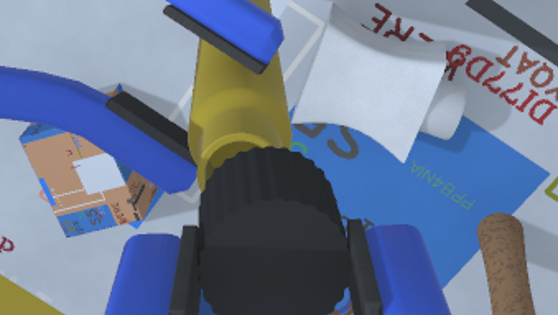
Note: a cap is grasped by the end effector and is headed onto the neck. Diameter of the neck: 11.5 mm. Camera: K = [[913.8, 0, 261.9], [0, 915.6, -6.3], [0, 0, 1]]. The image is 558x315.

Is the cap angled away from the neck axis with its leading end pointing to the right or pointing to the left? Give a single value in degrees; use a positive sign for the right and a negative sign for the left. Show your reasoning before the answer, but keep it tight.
Leading end at [267, 209]
10 mm back along its center line: [273, 253]
If it were straight, that would be at [270, 252]
The difference has a component of 2.5 px to the right
At about 9.23 px/mm, that's 2.5 / 9.23 = 0.3 mm
Its rear end leans asin(0.3 / 10) = 2° that way, so its leading end points to the left
Final answer: -2

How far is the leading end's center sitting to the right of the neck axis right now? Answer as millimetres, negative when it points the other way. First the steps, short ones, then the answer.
Leading end at [267, 209], neck at [240, 174]
Gap along the axis ≈ 10.9 mm
Pushed straight on, it lands at [263, 170]
Its miss has a component of 23.4 px to the right
Scale that way ≈ 7.66 px/mm
Offset = 23.4 / 7.66 = 3.1 mm
Final answer: +3.1
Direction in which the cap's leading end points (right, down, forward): [-0.06, -0.26, 0.96]
